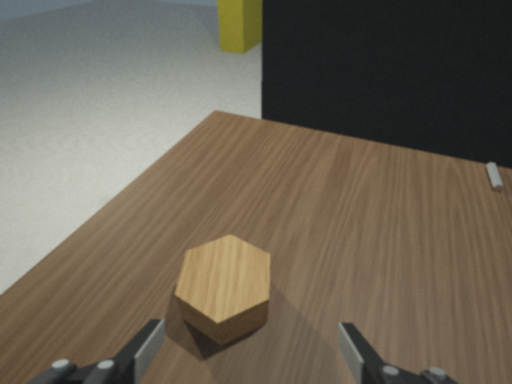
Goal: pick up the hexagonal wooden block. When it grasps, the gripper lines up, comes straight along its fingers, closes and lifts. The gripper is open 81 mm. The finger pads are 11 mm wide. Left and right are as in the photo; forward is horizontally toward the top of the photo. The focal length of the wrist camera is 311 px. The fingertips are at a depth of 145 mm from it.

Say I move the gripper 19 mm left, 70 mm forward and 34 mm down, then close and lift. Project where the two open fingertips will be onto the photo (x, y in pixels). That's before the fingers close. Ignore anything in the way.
(169, 255) and (283, 257)

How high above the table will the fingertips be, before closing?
44 mm

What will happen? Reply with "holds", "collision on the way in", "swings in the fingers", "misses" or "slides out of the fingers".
misses

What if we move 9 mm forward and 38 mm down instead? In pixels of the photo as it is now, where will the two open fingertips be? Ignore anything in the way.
(180, 346) and (323, 348)

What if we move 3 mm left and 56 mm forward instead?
(180, 239) and (315, 241)

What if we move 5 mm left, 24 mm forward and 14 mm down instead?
(170, 299) and (316, 301)

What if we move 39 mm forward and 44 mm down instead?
(190, 303) and (314, 305)

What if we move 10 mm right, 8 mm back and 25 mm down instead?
(191, 369) and (353, 372)

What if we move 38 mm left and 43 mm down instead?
(112, 366) and (256, 369)
